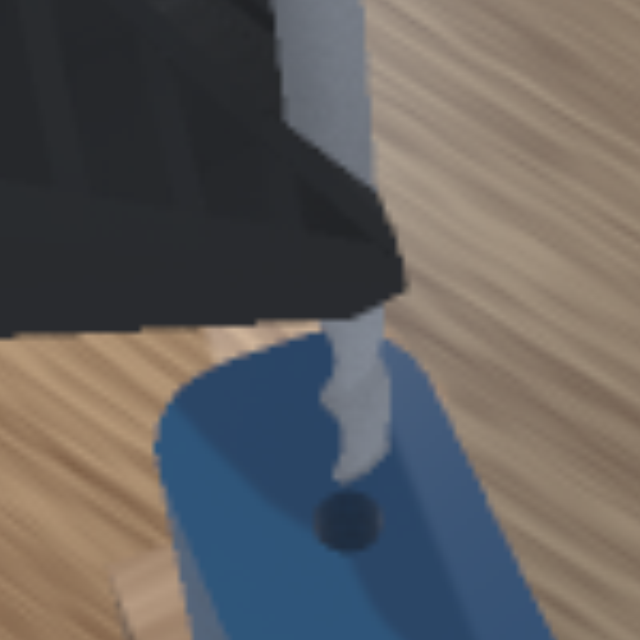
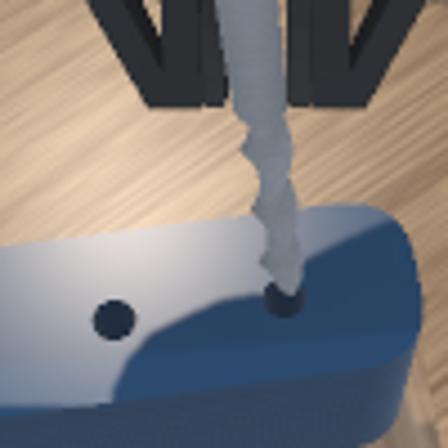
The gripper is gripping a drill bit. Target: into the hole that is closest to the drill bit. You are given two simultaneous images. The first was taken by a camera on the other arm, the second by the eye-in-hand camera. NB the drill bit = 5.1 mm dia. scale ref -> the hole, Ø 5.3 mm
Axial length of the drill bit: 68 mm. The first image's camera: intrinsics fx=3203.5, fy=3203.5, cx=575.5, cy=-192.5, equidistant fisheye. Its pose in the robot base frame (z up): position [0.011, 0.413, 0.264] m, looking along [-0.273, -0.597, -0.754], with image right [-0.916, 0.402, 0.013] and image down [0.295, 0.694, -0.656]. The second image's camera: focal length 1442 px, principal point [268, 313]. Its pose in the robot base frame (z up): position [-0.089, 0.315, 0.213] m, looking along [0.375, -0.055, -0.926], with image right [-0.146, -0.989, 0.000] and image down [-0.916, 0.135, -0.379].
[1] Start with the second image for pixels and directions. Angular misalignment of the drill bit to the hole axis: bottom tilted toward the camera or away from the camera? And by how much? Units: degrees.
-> toward, 1°
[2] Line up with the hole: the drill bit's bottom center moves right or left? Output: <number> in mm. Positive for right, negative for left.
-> +0.2
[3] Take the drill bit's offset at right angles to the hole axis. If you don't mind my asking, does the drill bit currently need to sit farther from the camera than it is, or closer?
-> farther
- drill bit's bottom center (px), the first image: [361, 458]
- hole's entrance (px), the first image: [347, 521]
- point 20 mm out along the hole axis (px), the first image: [334, 385]
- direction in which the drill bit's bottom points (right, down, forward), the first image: [-0.02, 0.61, 0.80]
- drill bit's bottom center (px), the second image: [283, 277]
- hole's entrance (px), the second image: [284, 298]
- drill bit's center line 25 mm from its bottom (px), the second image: [269, 172]
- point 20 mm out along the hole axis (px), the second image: [285, 226]
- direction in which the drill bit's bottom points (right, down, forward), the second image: [0.06, 0.39, 0.92]
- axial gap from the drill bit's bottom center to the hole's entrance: 9.4 mm
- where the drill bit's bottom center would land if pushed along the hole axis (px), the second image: [282, 308]
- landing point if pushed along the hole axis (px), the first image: [366, 520]
